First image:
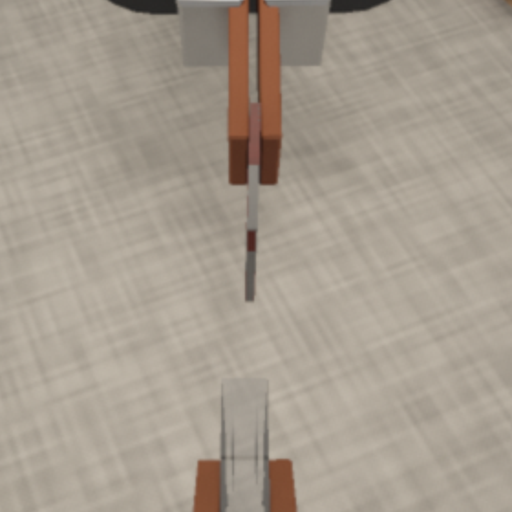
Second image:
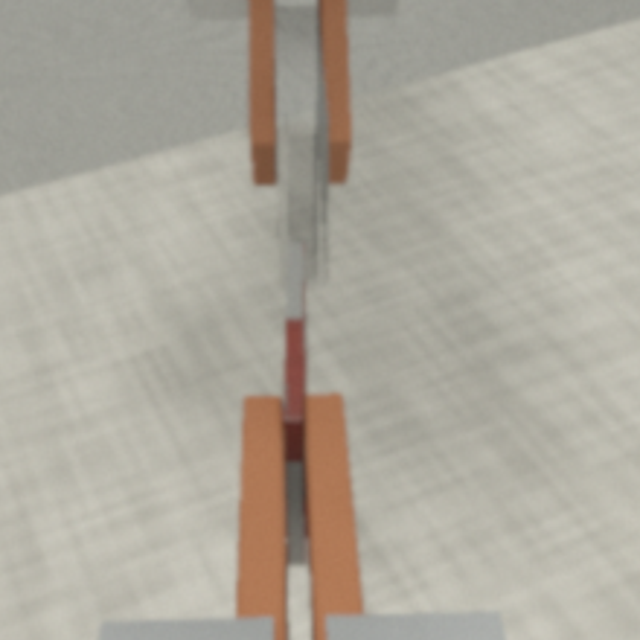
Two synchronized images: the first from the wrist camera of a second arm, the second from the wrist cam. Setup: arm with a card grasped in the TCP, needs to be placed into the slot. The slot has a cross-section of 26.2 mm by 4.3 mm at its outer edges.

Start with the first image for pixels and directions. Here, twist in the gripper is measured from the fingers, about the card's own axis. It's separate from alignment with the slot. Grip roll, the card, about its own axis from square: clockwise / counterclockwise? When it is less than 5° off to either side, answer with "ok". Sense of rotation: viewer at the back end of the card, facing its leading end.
ok
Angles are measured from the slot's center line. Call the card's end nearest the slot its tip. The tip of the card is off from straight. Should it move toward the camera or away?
away
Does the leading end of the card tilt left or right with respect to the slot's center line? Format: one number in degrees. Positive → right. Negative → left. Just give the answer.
-2
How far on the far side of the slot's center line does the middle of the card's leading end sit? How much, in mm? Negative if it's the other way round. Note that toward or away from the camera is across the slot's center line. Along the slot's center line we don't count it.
-2.3
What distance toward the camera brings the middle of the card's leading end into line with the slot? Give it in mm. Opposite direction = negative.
-2.3
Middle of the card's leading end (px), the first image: (250, 268)
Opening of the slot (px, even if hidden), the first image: (244, 412)
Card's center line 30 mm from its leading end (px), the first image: (254, 154)
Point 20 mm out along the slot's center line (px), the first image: (244, 319)
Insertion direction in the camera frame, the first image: [0.00, 0.93, -0.38]
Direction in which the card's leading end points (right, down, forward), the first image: [-0.04, 0.92, -0.40]
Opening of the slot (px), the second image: (302, 211)
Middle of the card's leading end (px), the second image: (298, 317)
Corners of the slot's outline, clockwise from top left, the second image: (287, 134), (317, 134), (316, 280), (289, 280)
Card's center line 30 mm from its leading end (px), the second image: (295, 484)
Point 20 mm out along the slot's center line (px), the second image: (306, 285)
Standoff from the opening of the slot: 30.3 mm
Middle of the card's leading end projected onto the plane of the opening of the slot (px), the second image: (294, 198)
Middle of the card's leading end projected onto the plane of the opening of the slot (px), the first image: (251, 407)
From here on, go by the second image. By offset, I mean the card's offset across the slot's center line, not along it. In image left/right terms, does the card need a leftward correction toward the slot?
No
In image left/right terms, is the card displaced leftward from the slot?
Yes
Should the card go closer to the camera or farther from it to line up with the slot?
Farther
